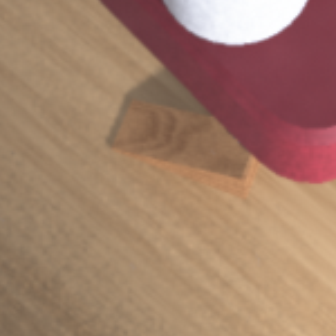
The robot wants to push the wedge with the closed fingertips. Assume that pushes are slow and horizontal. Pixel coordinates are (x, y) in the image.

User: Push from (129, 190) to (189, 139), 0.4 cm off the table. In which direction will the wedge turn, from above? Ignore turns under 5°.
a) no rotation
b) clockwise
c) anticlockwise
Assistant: b
